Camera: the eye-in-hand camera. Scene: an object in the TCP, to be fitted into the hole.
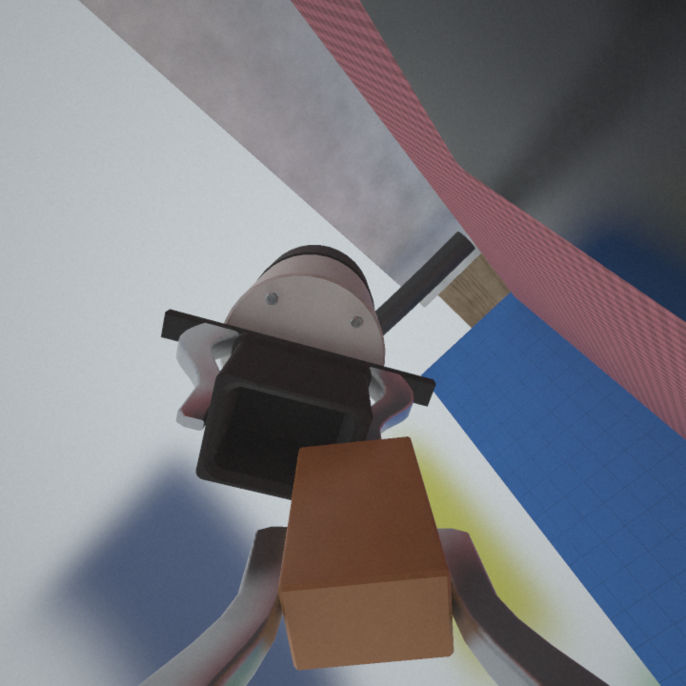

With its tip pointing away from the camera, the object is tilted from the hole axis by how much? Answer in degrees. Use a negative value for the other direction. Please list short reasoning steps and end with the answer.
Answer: If it were straight, the object would be seen about 34° from end-on
It's seen about 35° from end-on
Its rear end leans 35 - 34 = 1° away from the camera, so its tip points towards the camera
Answer: -1
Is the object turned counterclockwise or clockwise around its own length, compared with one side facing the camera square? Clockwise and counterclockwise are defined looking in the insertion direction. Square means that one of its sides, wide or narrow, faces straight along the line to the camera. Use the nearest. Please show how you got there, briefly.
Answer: Across its tip, its midline runs from [306, 478] to [410, 467]
Square to the camera, that would run from [306, 476] to [410, 469]
So it's rolled about 2° counterclockwise
Answer: counterclockwise
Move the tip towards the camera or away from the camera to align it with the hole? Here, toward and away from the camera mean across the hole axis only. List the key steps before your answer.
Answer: Tip at [358, 473], hole at [282, 446]
Gap along the axis ≈ 3.0 mm
Pushed straight in, it lands at [357, 466]
Its miss has a component of 15.3 px away from the camera
Scale that way ≈ 3.59 px/mm
Offset = 15.3 / 3.59 = 4.3 mm
Answer: towards
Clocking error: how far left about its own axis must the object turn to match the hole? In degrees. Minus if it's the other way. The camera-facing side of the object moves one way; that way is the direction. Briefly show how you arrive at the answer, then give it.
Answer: Across its tip, its midline runs from [306, 478] to [410, 467]
Matched to the hole, that would run from [307, 461] to [407, 485]
So it's rolled about 23° left
Answer: -23
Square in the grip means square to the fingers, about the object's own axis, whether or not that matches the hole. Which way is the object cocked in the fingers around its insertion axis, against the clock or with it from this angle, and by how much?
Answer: Against the clock, 8°
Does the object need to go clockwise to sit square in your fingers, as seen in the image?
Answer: Yes
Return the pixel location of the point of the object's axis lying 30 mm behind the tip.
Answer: [365, 575]
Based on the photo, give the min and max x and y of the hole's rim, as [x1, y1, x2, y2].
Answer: [209, 387, 358, 499]
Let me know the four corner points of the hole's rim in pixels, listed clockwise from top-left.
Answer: [227, 387], [358, 420], [332, 499], [209, 470]
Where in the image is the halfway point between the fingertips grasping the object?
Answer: [362, 534]
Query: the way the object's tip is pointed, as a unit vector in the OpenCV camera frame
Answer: [-0.01, -0.32, 0.95]
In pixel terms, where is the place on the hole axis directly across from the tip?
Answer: [280, 452]
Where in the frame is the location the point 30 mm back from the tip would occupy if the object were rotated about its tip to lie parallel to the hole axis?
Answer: [365, 573]
